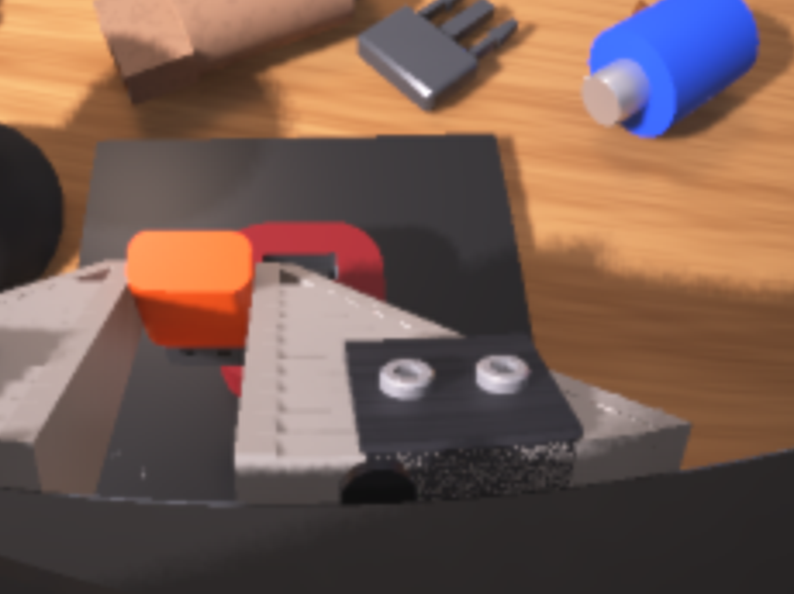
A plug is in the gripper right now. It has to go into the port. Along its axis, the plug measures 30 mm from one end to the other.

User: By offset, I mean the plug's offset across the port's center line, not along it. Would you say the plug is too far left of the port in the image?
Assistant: Yes

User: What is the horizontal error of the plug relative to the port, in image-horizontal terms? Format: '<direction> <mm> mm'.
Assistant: left 15.7 mm

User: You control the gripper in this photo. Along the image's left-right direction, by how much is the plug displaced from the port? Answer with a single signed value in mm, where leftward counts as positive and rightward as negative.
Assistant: +15.7 mm

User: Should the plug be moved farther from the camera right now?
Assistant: Yes
